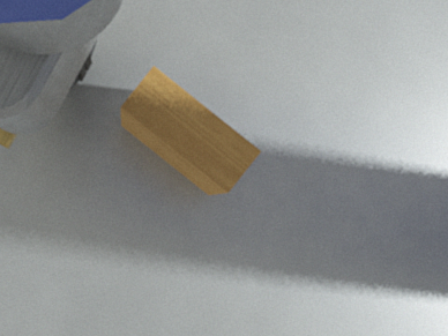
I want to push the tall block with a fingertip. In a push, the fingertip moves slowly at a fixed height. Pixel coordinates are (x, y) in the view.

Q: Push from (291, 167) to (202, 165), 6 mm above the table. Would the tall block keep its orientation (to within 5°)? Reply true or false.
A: false
